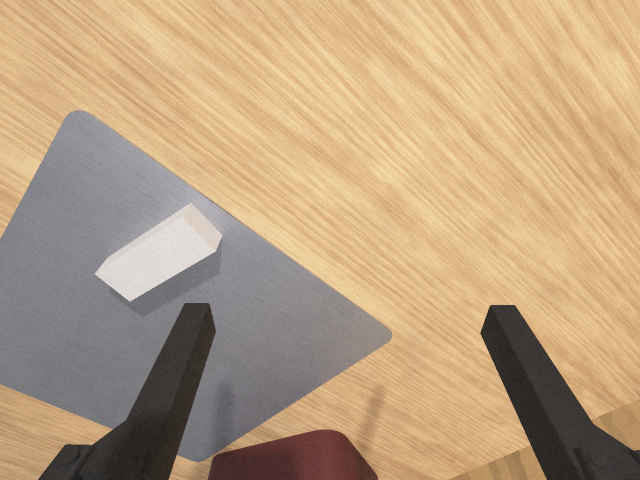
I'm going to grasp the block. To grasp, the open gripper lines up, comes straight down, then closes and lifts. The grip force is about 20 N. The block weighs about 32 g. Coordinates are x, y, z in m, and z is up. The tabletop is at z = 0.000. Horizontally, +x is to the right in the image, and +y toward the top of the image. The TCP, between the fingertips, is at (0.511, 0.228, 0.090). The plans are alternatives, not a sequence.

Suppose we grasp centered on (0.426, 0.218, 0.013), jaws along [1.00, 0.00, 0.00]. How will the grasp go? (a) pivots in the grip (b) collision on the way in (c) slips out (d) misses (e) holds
c

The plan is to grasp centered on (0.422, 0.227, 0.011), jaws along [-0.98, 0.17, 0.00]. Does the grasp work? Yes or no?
No

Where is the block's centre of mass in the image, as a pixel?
(158, 254)

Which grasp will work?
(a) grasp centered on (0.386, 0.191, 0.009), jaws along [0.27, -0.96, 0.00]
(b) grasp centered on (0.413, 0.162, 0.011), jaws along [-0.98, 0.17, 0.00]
(a)

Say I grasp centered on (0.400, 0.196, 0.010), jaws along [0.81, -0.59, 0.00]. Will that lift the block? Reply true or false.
true

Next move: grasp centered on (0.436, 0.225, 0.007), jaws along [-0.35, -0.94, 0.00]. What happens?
A finger catches its edge, and pushes it aside.

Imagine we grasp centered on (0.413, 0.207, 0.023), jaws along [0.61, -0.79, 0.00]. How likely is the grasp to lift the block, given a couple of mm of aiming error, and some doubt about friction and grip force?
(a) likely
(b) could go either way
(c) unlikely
c

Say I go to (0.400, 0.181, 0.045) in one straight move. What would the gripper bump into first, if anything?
Nothing

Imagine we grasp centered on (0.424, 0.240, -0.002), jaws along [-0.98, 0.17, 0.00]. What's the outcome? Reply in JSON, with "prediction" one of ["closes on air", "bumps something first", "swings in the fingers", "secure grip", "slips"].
{"prediction": "bumps something first"}

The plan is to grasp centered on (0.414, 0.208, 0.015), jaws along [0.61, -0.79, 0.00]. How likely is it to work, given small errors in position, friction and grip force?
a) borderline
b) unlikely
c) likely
a

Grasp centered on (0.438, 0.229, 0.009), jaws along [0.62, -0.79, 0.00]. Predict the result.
The fingers miss it, and close on air.
